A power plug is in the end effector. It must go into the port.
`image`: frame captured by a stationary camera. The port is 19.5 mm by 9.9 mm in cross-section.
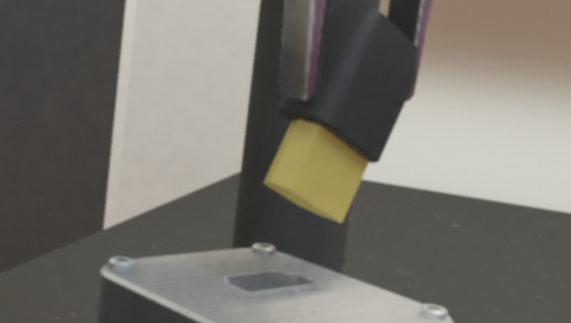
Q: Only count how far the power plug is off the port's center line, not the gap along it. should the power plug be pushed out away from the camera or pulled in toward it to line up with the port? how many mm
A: pushed out away from the camera, 3 mm
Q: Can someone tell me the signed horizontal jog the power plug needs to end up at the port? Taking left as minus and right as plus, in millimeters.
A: -4 mm
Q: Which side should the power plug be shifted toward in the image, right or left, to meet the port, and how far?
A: Left, 4 mm
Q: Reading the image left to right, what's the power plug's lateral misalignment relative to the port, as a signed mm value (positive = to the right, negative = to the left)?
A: +4 mm
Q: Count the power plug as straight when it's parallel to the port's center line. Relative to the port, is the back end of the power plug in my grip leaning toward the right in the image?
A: Yes
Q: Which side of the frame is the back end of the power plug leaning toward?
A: Right
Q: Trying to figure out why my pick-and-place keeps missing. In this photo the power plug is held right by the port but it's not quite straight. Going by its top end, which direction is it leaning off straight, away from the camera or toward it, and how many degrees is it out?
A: Away from the camera, 17°
